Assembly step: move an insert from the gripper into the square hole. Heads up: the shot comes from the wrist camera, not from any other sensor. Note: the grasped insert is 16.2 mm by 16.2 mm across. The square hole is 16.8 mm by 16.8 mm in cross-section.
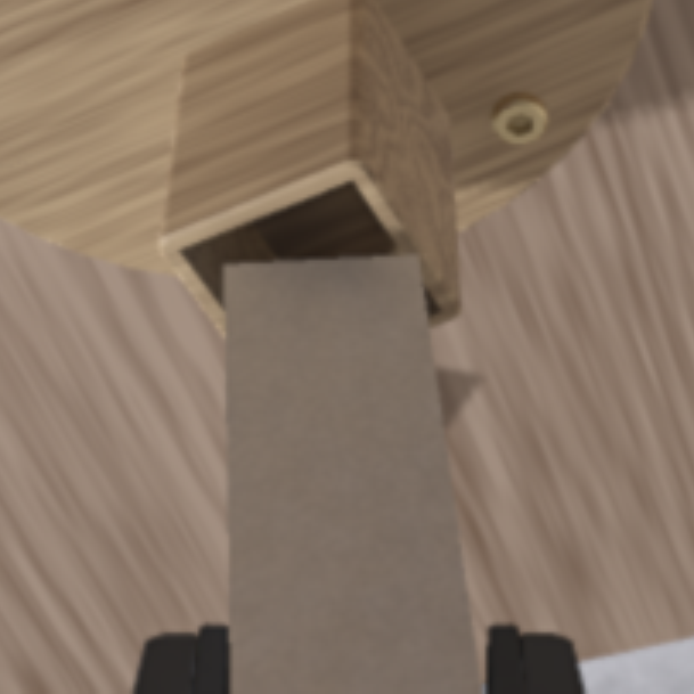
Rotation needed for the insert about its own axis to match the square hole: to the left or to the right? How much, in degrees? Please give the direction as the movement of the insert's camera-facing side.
left, 28°
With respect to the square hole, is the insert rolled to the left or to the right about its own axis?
right
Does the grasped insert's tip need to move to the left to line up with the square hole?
yes
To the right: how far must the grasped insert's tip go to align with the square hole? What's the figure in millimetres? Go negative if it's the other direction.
-1.0
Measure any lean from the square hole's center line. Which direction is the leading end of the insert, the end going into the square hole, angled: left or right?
left
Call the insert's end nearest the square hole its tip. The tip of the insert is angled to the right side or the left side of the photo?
It is angled to the left side.
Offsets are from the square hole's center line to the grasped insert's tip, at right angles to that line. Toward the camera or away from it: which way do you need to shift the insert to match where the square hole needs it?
Toward
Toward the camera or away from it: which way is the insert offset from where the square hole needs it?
Away
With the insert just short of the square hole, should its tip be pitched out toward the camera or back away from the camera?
Out toward the camera
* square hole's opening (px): (311, 281)
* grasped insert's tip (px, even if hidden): (321, 324)
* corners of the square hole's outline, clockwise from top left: (177, 250), (352, 179), (443, 311), (273, 376)
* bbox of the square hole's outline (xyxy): [177, 179, 443, 376]
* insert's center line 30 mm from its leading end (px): (345, 624)
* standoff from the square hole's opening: 1.8 mm
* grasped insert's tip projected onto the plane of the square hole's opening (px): (322, 308)
